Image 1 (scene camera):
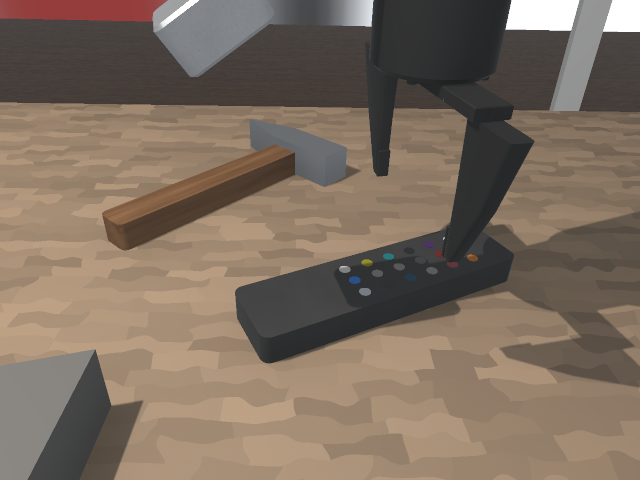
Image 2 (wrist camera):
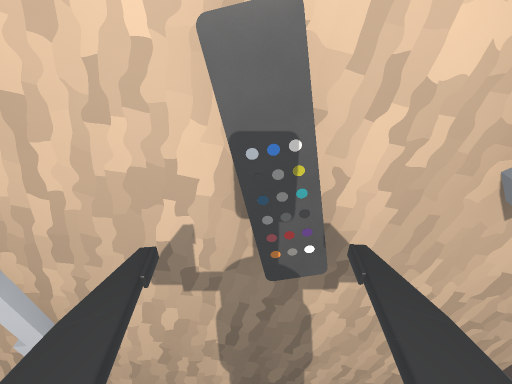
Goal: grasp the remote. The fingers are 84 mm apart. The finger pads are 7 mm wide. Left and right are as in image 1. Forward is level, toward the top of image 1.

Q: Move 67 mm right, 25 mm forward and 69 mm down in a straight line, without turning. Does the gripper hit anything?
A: Yes
